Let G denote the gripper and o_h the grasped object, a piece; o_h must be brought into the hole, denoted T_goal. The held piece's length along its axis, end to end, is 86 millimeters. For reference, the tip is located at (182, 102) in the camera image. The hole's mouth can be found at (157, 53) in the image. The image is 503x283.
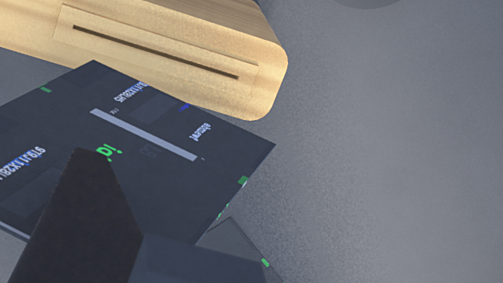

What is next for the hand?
Swing the piece's rear end 23° to the right and 8° away from the viewer, pivoting on its tip. Move the piece 5 mm to the left and 1 mm away from the viewer. Then push it straight in.

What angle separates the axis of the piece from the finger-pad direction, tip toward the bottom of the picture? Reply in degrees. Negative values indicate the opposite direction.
-4
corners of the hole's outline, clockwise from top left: (77, 26), (235, 75), (234, 79), (76, 29)
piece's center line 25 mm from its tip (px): (146, 130)
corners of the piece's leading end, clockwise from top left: (98, 61), (271, 141), (270, 144), (97, 64)
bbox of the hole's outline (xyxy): [76, 26, 235, 79]
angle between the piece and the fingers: 24°
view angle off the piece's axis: 26°
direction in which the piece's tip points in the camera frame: [0.31, -0.34, 0.89]
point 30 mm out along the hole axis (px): (161, 84)
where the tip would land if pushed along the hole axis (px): (172, 48)
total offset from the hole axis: 5 mm
